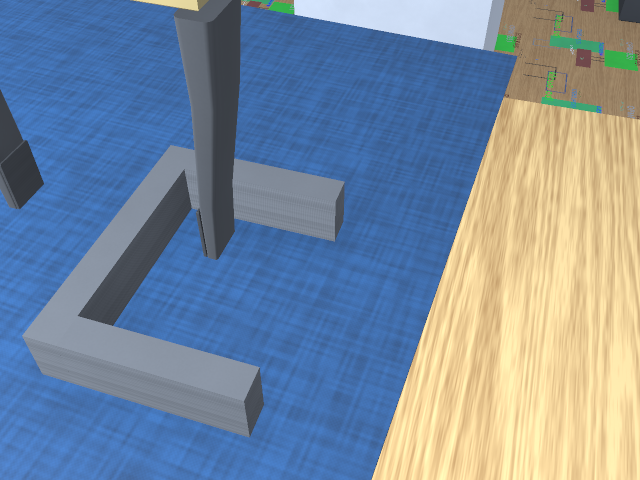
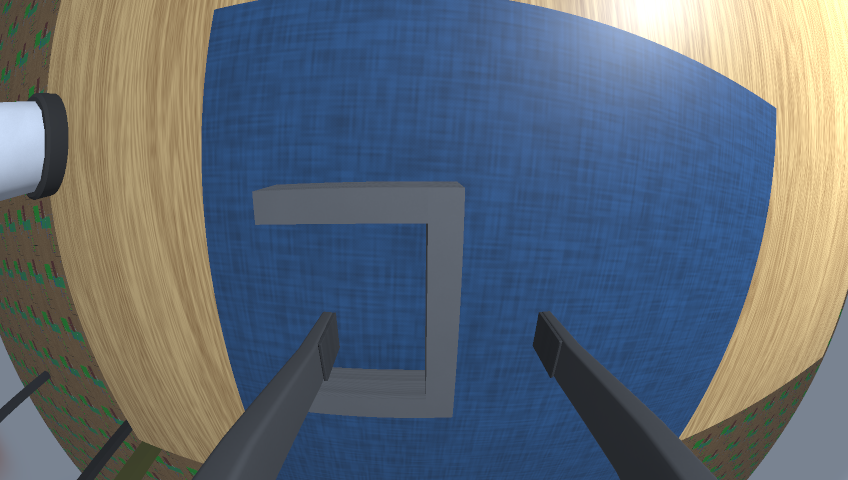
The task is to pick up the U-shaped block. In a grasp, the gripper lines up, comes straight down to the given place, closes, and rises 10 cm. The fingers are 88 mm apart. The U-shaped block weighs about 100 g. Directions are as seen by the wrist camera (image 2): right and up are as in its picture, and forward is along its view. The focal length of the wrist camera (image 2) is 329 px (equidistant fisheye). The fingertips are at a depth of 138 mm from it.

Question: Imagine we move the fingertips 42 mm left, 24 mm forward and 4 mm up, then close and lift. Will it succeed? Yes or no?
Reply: No

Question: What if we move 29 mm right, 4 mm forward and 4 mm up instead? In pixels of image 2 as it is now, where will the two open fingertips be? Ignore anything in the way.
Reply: (404, 321) and (587, 315)

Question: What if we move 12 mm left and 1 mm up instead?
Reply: (312, 326) and (510, 328)

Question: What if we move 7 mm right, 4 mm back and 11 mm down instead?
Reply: (353, 356) and (550, 352)

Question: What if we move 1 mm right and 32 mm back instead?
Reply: (317, 354) and (565, 351)
